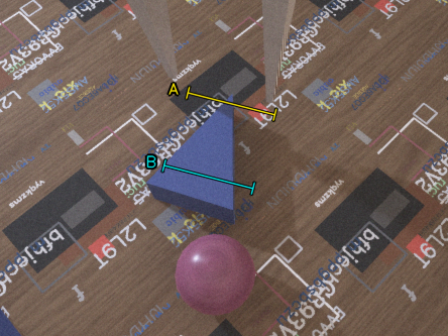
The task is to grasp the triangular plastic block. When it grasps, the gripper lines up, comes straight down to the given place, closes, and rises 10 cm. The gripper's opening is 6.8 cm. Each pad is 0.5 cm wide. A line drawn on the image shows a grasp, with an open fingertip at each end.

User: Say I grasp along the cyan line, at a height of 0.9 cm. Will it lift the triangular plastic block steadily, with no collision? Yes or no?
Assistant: Yes
